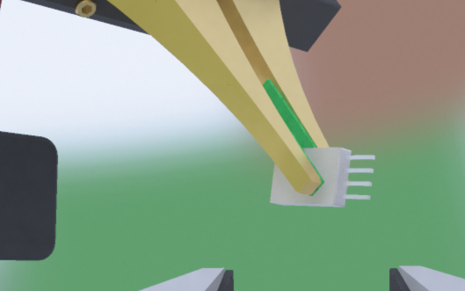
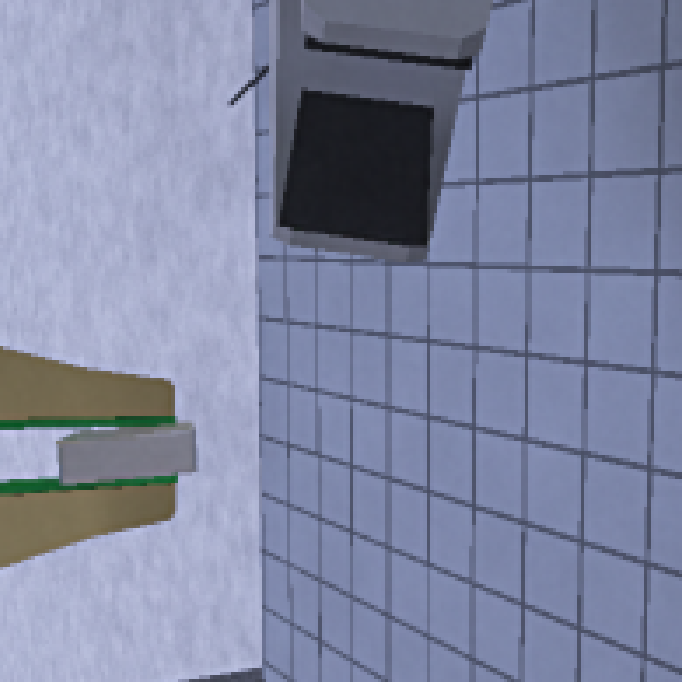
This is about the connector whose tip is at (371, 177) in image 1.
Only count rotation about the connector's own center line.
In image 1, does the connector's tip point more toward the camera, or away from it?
toward

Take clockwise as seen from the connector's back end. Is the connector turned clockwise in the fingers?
no
